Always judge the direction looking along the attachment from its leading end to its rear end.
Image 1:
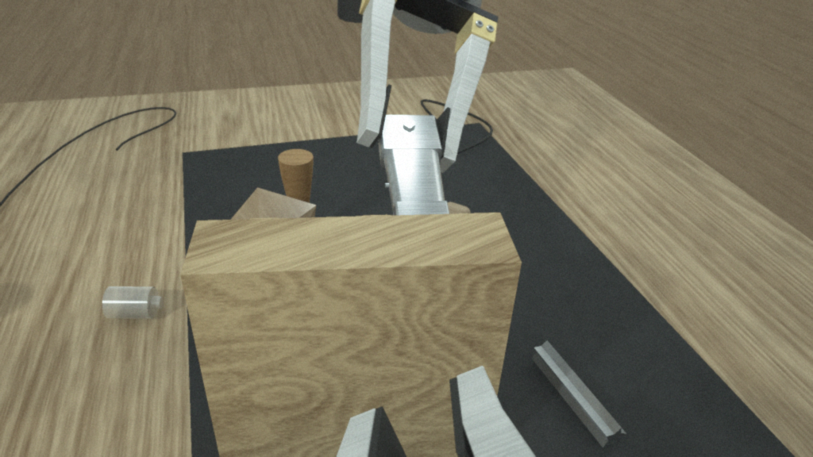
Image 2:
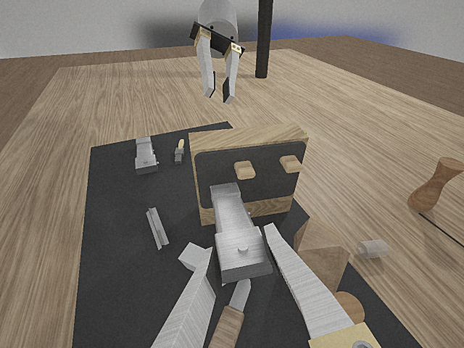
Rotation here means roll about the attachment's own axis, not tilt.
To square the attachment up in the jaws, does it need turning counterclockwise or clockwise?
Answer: Clockwise

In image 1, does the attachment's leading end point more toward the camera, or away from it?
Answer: Toward
